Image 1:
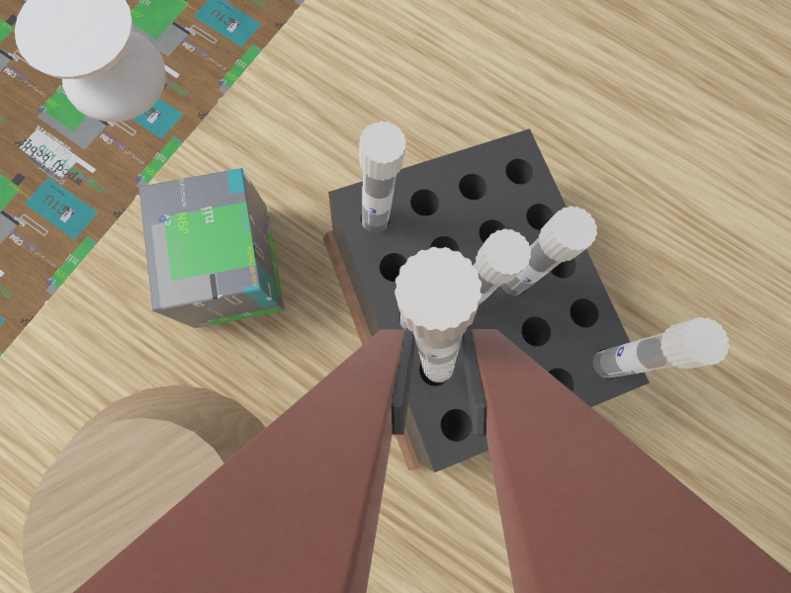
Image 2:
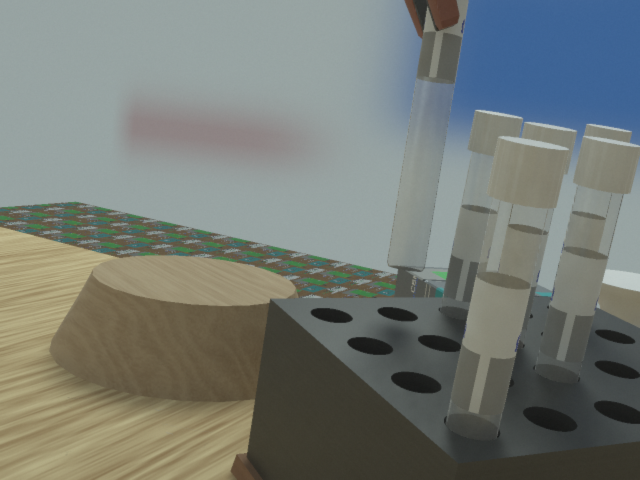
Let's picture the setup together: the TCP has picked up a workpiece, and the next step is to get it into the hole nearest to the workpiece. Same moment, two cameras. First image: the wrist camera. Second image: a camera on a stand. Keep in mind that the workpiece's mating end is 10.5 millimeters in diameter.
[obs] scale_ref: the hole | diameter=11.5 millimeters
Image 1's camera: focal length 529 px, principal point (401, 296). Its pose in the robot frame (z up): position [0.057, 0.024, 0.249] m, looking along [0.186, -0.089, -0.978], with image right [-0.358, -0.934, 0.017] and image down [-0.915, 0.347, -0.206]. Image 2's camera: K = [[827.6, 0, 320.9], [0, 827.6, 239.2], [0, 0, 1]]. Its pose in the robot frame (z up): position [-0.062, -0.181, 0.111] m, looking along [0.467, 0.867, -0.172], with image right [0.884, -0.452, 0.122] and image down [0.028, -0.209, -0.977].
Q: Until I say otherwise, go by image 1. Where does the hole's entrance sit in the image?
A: (434, 370)
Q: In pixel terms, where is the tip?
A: (438, 366)
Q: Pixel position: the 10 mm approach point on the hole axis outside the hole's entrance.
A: (439, 367)
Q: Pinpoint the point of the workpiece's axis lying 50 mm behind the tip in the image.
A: (438, 344)
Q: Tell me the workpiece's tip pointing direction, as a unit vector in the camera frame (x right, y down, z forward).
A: [0.07, 0.24, 0.97]
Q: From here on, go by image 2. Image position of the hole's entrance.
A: (397, 314)
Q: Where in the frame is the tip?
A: (405, 268)
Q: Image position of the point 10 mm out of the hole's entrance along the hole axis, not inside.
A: (403, 280)
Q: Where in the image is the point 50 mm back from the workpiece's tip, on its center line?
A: (434, 86)
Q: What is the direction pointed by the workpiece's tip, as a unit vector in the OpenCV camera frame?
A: [-0.15, 0.99, 0.08]
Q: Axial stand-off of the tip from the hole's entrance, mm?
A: 13.1 mm
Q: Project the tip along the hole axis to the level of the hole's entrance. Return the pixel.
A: (396, 313)
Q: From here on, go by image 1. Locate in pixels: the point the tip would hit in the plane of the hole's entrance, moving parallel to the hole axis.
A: (433, 370)
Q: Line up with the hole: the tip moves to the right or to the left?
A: right
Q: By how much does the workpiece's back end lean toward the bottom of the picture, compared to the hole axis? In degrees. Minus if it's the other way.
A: -1
